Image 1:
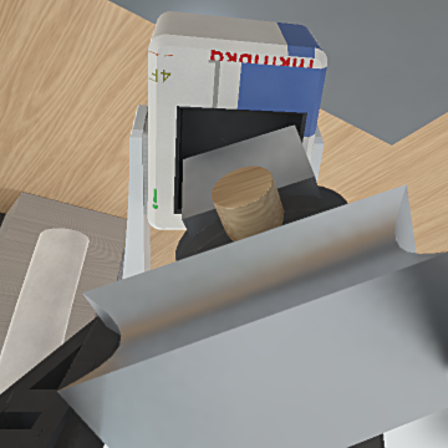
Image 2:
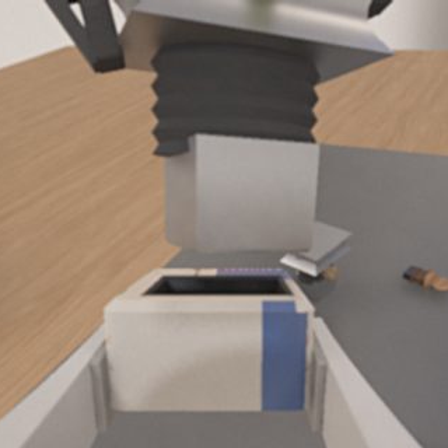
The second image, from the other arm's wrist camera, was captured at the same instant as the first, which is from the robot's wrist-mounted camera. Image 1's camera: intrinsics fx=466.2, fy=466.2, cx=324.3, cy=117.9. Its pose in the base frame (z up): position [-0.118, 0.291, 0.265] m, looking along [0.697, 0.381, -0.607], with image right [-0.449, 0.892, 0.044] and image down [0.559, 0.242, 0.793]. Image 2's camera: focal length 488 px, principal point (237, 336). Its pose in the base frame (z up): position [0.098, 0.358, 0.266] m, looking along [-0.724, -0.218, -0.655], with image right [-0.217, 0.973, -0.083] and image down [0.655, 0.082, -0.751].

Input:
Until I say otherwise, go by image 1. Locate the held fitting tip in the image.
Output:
(254, 183)
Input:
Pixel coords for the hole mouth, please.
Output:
(239, 164)
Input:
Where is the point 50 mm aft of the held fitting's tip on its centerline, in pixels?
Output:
(286, 339)
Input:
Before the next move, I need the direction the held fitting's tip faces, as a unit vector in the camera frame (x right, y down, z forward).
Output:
[-0.25, -0.46, 0.85]
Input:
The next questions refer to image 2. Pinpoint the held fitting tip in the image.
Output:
(234, 247)
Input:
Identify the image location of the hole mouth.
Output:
(220, 284)
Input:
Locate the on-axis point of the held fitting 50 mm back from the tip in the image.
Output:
(239, 31)
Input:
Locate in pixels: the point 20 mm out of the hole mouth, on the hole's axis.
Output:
(219, 206)
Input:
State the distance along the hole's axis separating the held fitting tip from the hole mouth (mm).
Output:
9.7 mm
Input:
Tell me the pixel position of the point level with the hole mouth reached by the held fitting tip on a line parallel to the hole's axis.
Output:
(234, 284)
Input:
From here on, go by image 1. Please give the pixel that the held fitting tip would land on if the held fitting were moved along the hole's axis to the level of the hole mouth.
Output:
(251, 164)
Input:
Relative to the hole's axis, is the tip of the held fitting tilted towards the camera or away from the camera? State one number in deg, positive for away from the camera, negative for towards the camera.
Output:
-1.0
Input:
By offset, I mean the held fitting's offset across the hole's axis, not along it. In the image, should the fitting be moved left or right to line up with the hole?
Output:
Left
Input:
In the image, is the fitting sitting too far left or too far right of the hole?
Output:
Right
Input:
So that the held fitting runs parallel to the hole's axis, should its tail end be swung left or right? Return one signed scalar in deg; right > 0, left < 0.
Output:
-1.5
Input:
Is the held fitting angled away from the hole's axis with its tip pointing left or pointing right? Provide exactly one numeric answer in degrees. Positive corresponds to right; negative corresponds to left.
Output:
-1.5
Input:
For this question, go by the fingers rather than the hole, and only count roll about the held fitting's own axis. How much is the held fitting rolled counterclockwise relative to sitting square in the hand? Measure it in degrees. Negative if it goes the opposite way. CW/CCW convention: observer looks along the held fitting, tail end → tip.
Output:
+11.5
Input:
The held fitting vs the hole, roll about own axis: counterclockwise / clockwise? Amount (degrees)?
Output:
counterclockwise, 21.7°
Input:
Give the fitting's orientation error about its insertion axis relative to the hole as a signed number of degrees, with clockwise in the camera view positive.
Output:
-21.7°
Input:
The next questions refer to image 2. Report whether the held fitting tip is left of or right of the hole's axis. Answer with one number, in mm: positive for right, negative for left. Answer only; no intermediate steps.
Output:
+3.7
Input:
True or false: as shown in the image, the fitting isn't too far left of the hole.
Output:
True
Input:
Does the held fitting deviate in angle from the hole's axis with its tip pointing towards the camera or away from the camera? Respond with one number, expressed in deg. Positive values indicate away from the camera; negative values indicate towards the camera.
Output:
+0.7
